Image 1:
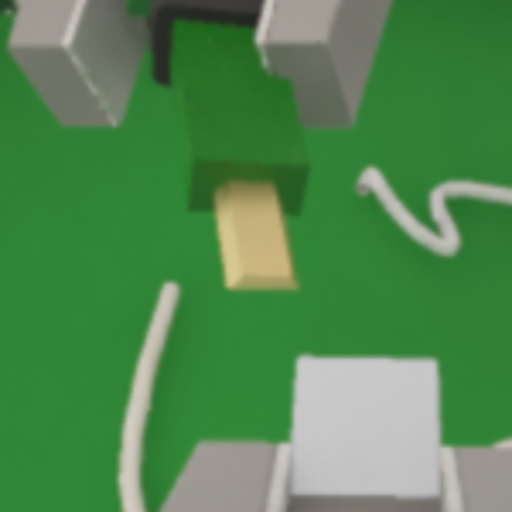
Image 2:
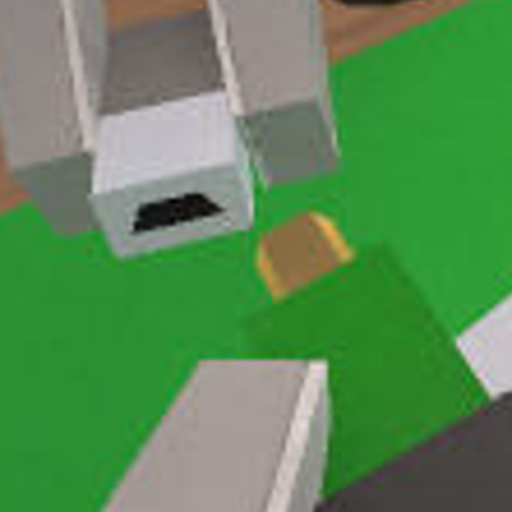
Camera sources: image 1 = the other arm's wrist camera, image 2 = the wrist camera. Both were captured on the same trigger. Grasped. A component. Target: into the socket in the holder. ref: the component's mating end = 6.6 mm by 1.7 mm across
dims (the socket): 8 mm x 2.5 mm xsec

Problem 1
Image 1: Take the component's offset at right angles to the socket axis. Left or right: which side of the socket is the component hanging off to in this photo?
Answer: left

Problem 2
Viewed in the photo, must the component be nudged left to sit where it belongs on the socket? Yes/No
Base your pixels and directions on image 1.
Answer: No

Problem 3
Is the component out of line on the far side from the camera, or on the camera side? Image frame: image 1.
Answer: On the camera side, 1.0 mm.

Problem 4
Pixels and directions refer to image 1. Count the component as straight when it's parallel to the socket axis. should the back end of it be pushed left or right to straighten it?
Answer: right

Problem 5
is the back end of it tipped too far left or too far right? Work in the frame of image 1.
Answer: left

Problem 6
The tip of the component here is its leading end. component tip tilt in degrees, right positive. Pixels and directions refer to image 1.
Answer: 11
